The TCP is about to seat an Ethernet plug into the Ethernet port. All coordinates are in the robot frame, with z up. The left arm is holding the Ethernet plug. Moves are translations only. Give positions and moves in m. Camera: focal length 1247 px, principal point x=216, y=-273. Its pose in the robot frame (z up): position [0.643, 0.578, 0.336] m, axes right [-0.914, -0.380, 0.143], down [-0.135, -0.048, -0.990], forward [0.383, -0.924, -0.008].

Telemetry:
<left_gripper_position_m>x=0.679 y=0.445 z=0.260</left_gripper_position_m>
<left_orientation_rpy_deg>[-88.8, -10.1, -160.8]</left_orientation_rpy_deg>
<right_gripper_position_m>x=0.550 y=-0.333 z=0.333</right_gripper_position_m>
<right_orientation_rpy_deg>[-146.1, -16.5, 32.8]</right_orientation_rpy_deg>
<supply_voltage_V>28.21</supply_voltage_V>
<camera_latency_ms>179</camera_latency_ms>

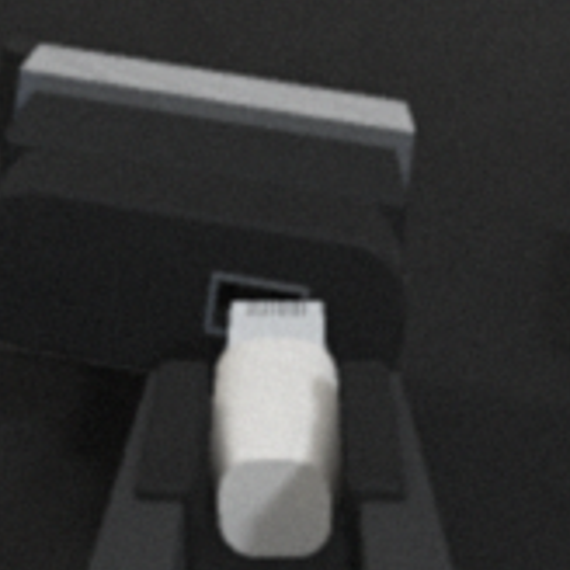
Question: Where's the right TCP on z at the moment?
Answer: 0.333
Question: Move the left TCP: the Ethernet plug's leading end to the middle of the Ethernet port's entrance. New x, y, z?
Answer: x=0.685 y=0.437 z=0.257
